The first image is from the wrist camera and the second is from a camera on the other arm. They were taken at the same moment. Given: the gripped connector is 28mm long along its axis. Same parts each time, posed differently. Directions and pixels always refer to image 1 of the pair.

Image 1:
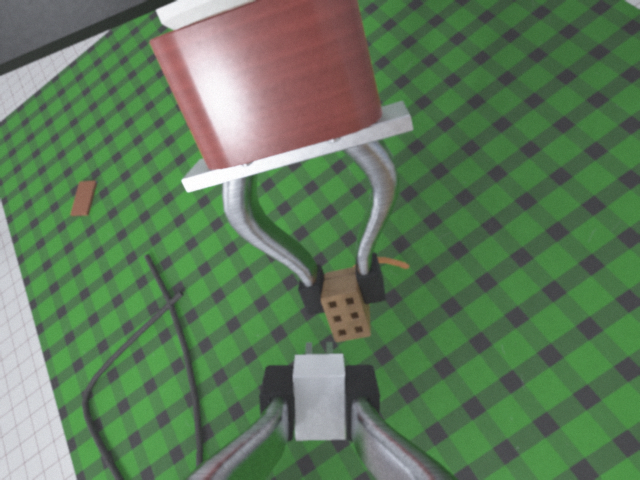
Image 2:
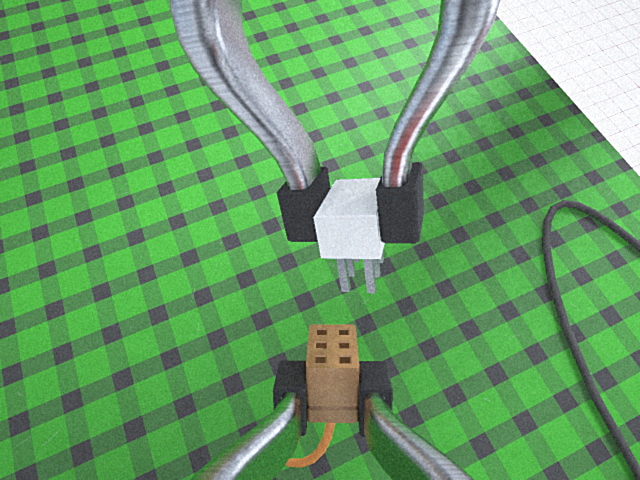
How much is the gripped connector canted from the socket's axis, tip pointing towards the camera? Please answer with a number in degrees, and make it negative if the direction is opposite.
-11
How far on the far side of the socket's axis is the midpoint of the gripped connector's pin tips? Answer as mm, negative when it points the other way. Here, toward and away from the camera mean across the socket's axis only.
3.3
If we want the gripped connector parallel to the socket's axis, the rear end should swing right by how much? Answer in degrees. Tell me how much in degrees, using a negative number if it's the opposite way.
-4
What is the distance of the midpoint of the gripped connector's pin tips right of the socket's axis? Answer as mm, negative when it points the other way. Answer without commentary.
-9.5
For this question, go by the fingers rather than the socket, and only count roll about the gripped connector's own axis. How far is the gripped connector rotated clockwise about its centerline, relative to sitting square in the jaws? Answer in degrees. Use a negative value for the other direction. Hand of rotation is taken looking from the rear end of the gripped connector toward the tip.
-1
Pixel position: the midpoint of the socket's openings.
(346, 317)
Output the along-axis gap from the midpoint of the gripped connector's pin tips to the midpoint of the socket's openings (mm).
26.7 mm

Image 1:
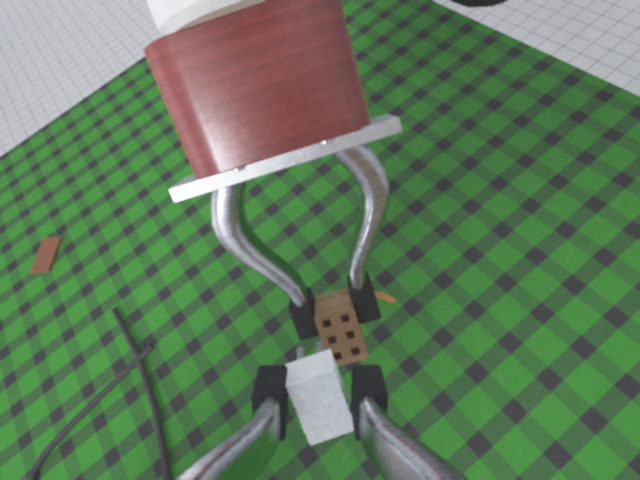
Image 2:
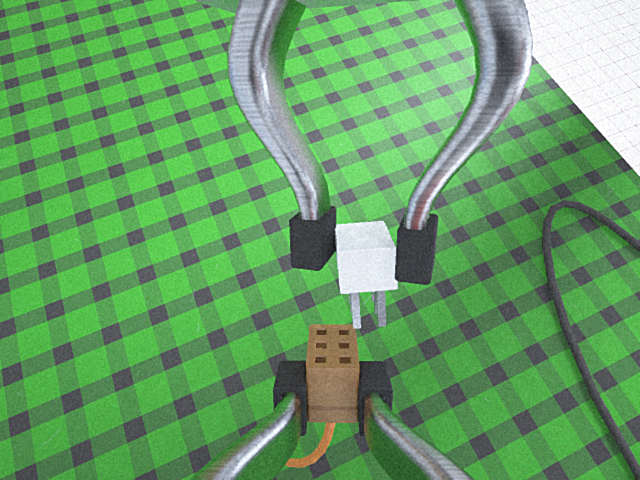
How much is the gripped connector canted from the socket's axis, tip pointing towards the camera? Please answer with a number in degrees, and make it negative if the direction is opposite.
-1
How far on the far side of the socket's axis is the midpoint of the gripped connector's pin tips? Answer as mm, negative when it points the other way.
4.4
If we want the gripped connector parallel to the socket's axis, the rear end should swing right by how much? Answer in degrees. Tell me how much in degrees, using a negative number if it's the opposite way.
-4
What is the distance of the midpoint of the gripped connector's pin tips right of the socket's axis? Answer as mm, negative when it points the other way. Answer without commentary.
-10.8
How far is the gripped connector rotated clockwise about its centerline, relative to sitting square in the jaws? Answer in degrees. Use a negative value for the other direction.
-19
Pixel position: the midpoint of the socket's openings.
(341, 338)
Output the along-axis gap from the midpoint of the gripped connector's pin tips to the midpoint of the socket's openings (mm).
11.7 mm

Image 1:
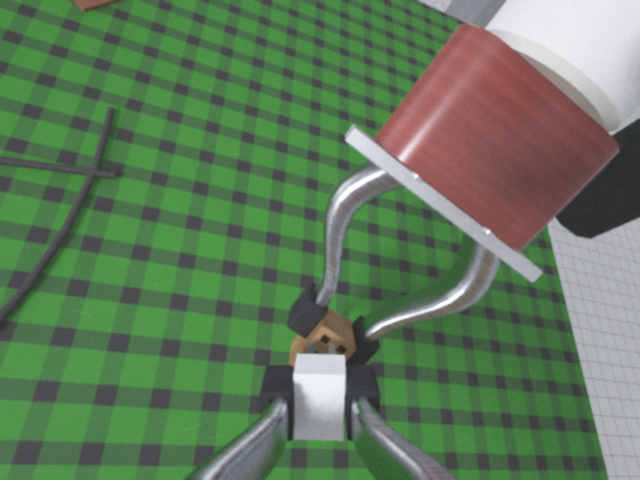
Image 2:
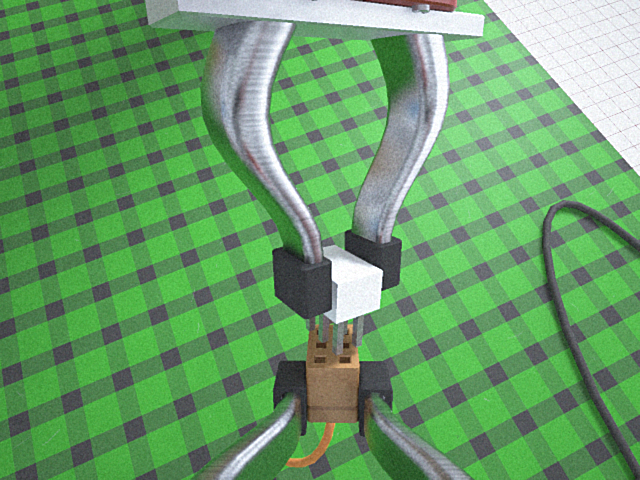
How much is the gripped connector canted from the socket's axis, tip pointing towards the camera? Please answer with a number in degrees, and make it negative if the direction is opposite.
-1
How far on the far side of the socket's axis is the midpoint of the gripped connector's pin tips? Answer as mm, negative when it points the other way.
0.0
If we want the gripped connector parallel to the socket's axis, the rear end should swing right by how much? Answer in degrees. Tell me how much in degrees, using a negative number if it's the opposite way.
2
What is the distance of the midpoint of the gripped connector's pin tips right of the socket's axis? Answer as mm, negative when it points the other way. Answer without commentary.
-0.1
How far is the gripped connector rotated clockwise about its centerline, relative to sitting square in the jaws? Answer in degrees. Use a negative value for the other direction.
1
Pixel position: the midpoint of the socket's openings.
(321, 359)
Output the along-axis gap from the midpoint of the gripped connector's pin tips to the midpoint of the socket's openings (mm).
3.2 mm
